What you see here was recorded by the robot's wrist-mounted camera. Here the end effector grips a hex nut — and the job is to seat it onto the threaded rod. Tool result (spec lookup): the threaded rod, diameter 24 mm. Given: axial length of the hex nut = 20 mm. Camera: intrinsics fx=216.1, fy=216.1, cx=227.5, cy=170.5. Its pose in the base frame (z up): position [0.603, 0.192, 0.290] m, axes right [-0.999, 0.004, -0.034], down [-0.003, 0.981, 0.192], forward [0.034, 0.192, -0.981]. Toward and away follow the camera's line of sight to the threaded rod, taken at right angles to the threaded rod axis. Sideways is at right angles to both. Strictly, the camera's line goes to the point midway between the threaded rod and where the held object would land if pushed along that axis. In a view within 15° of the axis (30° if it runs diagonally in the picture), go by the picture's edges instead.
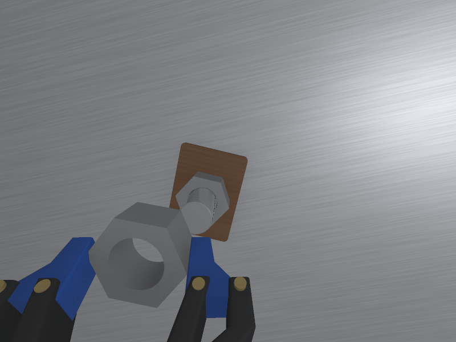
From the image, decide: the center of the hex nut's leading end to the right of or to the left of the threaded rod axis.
left
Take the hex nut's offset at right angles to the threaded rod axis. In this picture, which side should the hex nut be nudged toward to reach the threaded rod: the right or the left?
It should be nudged toward the right.
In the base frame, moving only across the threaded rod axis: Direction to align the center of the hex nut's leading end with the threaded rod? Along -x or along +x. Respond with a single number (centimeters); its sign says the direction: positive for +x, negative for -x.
-1.46
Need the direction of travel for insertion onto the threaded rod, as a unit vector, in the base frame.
[0.00, 0.00, -1.00]
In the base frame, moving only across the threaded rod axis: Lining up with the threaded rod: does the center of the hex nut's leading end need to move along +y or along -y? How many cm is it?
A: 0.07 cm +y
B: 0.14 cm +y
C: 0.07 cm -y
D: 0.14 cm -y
B
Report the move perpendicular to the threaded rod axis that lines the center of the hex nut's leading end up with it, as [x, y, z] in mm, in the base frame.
[-14.6, 1.4, 0.0]
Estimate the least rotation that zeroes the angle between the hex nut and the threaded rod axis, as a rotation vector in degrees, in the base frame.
[0, -2, 0]
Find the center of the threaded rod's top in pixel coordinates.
(194, 218)
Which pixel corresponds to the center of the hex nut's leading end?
(155, 240)
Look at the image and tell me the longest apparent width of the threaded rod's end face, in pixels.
33
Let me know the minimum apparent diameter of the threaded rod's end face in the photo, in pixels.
30
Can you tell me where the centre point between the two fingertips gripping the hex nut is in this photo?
(145, 249)
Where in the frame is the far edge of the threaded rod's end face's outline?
(186, 231)
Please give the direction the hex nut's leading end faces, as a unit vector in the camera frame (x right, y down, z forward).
[0.07, -0.19, 0.98]
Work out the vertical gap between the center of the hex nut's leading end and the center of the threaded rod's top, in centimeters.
3.13
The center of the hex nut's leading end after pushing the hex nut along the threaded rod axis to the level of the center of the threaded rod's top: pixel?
(172, 216)
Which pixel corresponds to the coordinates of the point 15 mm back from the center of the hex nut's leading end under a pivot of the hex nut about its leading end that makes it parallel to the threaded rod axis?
(143, 257)
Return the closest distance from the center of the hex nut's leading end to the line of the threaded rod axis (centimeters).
1.46
